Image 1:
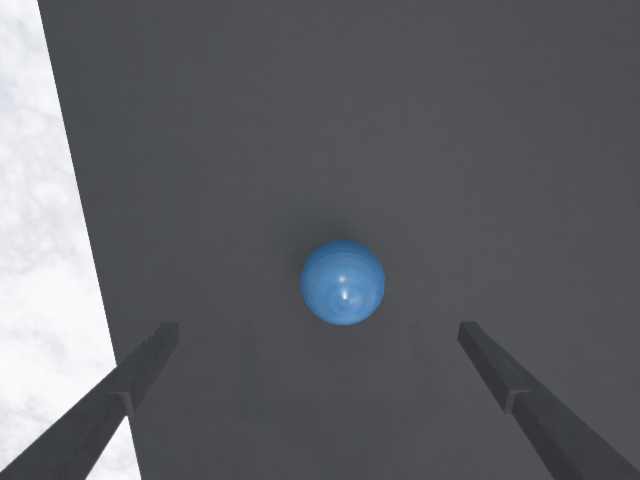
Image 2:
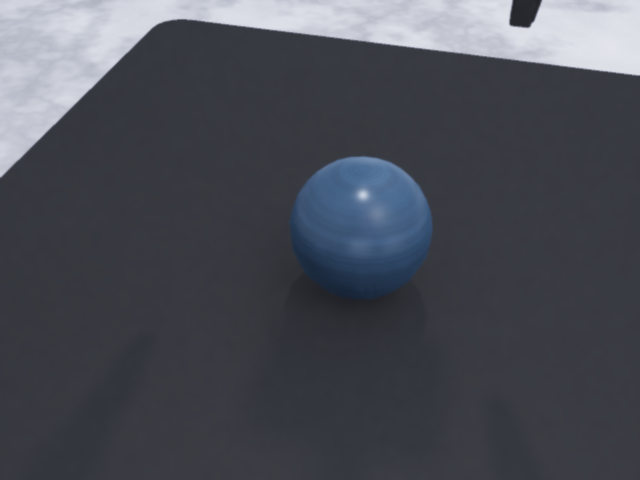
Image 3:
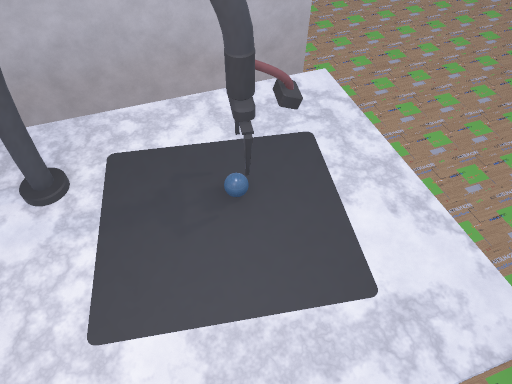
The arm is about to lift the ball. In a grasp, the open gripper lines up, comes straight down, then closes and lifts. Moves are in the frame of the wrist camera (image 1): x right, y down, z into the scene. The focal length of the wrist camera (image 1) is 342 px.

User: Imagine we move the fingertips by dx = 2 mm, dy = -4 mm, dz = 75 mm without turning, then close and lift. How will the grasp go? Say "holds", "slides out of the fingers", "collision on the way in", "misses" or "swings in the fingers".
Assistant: holds

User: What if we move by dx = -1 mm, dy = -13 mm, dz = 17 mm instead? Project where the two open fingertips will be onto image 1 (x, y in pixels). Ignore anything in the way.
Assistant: (193, 291) and (438, 290)

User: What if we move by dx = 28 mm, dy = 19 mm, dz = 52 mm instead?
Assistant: (274, 341) and (471, 340)

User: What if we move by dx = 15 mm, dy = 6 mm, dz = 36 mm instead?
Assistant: (242, 325) and (459, 324)

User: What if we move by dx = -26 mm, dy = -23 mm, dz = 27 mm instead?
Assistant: (146, 265) and (376, 264)
